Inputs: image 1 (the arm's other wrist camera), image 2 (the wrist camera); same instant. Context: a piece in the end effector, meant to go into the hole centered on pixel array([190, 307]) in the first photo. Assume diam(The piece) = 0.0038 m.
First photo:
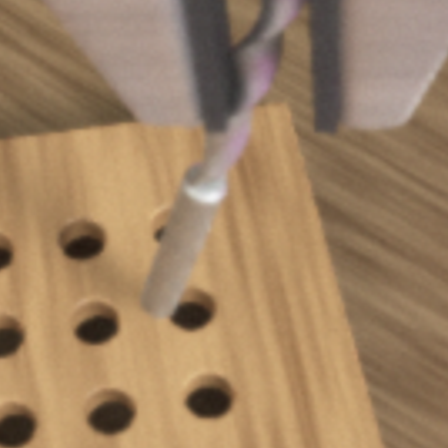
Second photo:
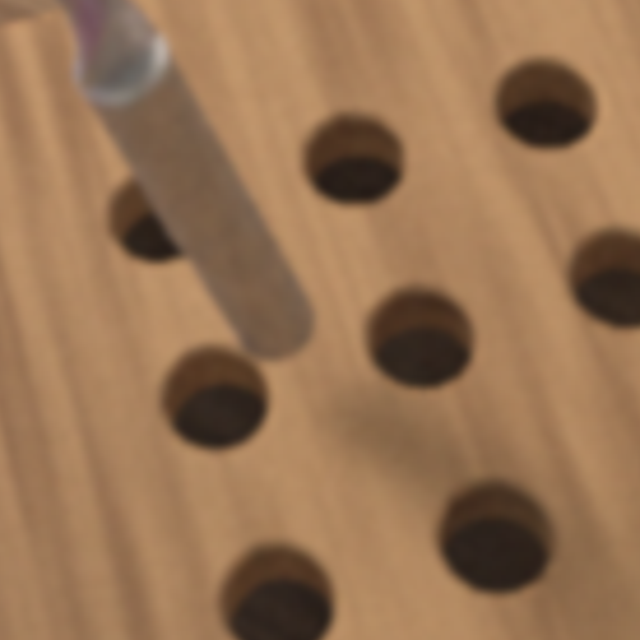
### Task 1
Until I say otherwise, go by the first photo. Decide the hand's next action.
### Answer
Swing the piece's top 10.8° left, pivoting on its bottom. Shift the piece 3 mm right and 1 mm away from the camera. Then slide it straight in.
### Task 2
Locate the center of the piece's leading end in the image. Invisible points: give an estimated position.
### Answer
x=157, y=303
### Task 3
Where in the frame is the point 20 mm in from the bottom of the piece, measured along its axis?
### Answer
x=195, y=206
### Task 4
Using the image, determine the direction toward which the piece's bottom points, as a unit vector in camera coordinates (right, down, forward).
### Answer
[-0.29, 0.61, 0.74]
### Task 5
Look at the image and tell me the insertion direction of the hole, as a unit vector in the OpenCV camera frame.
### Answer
[-0.10, 0.63, 0.77]
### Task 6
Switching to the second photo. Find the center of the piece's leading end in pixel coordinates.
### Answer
x=277, y=326
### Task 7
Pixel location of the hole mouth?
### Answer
x=216, y=397
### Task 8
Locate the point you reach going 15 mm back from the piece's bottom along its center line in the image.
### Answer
x=186, y=173
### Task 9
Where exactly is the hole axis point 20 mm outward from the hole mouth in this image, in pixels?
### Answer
x=174, y=187
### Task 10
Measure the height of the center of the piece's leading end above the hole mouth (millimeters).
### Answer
4
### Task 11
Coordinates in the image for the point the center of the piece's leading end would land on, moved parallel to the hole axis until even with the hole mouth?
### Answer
x=283, y=362
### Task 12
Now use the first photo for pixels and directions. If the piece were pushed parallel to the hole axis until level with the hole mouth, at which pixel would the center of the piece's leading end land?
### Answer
x=158, y=318
